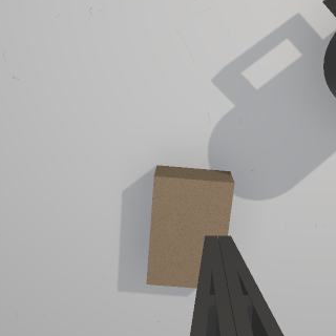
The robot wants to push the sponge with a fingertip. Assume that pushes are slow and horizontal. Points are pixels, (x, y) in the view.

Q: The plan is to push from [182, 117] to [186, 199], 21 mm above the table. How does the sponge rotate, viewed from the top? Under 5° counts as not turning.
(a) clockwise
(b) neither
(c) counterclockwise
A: b
